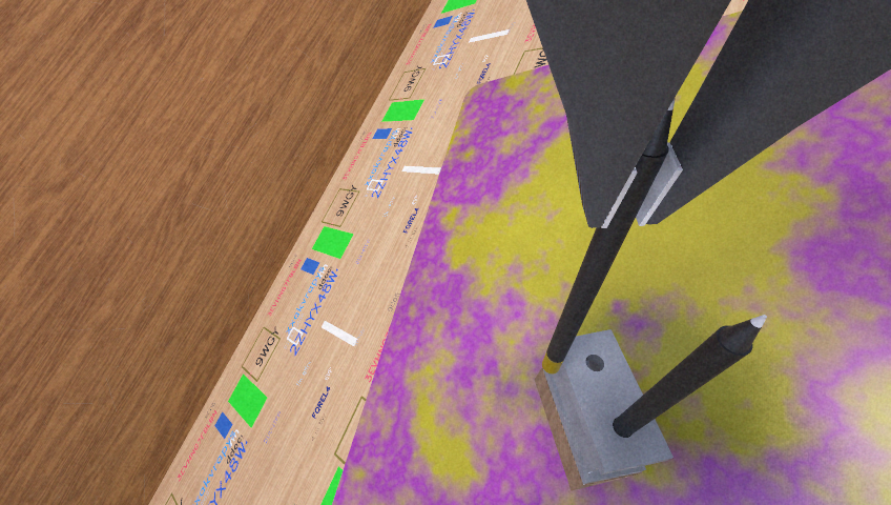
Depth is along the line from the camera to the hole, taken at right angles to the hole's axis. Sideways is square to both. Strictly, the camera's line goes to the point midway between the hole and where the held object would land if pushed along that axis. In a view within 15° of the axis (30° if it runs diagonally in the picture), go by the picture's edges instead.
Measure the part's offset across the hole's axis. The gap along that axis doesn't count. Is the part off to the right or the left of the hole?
It's off to the left.

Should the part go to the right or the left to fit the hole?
It should go to the right.

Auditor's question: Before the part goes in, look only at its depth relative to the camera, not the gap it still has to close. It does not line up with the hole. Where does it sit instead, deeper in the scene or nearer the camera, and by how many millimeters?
Nearer the camera, 16.3 mm

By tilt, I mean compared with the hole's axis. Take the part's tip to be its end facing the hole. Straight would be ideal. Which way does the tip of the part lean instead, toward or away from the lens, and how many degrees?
Toward the lens, 3°

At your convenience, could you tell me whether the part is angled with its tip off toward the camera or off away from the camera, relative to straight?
Toward
